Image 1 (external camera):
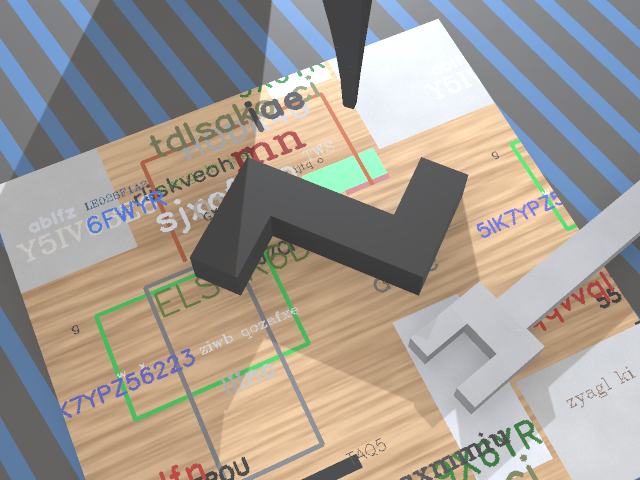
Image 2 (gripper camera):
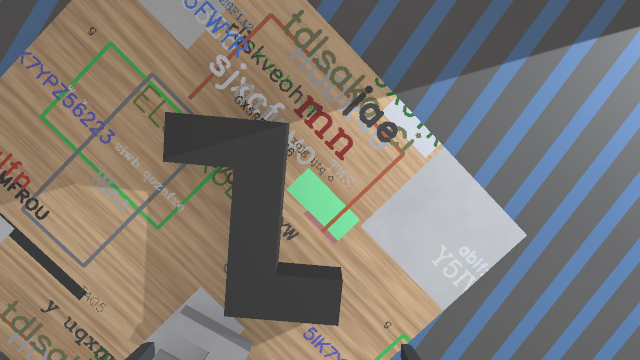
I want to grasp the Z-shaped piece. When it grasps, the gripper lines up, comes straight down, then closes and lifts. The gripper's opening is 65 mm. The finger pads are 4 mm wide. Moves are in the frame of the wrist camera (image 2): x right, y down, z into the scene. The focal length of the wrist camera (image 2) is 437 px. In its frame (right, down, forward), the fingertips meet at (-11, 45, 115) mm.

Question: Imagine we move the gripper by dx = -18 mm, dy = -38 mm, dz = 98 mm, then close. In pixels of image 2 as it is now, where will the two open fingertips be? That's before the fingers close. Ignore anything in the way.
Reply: (192, 192) and (326, 193)

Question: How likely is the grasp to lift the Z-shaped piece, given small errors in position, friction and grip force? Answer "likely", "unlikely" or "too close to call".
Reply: unlikely

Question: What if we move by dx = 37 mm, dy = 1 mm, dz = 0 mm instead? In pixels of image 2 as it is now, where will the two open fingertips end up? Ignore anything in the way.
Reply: (296, 354) and (542, 356)
